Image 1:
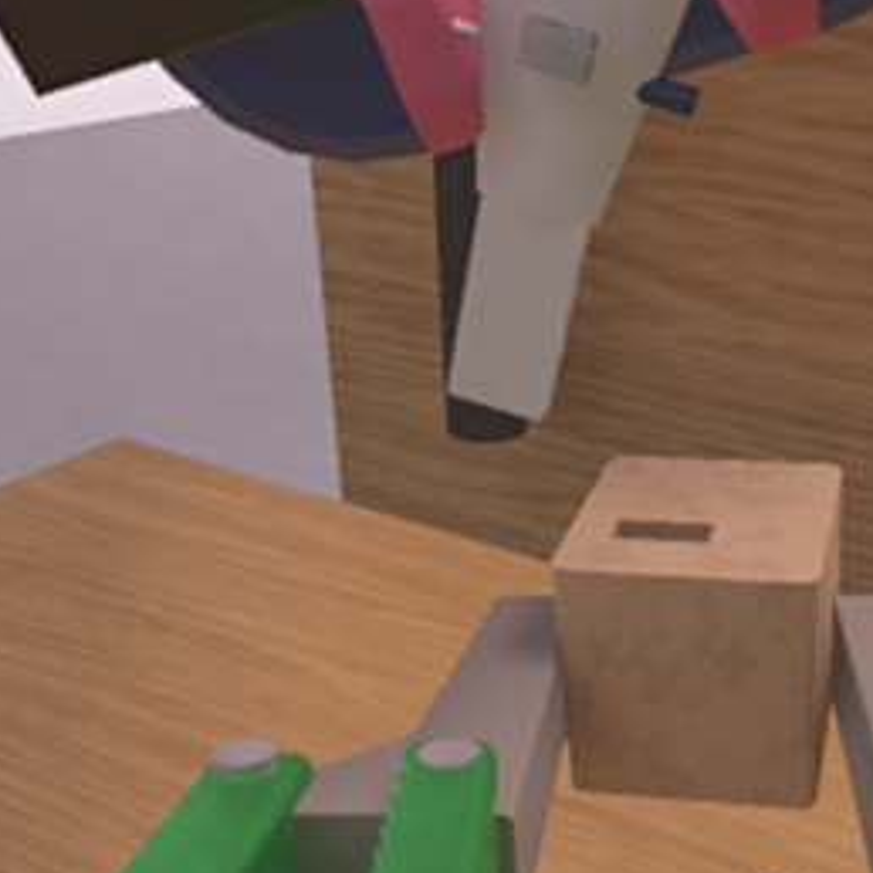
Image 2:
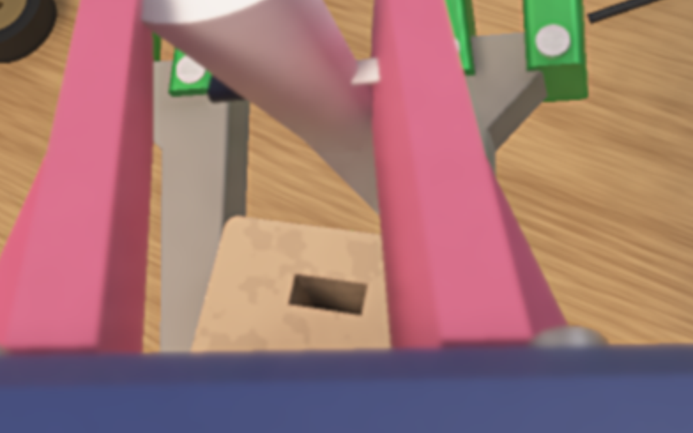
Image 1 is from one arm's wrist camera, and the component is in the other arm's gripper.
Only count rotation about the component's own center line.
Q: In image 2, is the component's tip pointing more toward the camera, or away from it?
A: Away
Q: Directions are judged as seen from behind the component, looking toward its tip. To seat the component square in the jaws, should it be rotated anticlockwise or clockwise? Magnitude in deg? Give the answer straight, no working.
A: 15 deg anticlockwise
